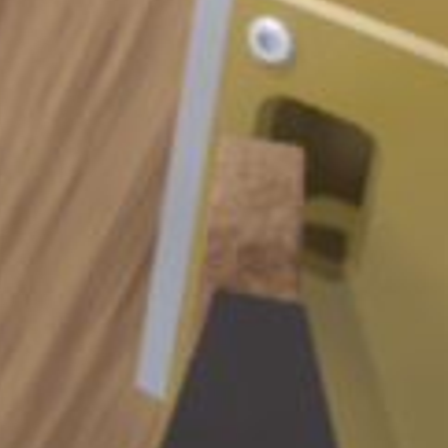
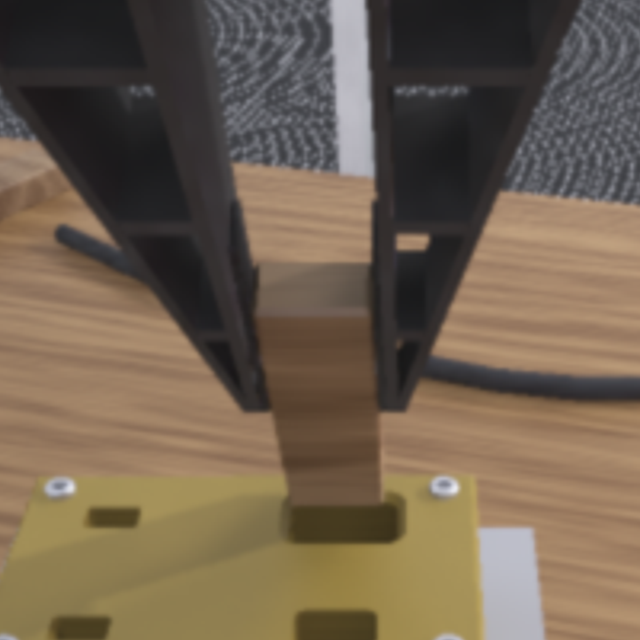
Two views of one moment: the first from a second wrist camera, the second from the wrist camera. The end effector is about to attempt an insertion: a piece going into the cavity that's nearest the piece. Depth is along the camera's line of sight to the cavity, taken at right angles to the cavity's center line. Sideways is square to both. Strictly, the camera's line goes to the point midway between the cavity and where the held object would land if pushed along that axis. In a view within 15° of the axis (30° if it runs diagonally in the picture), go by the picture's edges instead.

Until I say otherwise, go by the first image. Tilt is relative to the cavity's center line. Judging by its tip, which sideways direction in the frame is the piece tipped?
Left
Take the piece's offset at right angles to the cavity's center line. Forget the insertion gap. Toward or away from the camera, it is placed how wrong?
Too far away from the camera
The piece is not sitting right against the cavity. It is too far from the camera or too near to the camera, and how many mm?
Too far from the camera, by 2 mm.
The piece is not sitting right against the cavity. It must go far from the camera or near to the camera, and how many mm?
Near to the camera, by 2 mm.
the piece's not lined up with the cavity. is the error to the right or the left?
to the left
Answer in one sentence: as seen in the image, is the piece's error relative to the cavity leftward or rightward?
Its error is leftward.
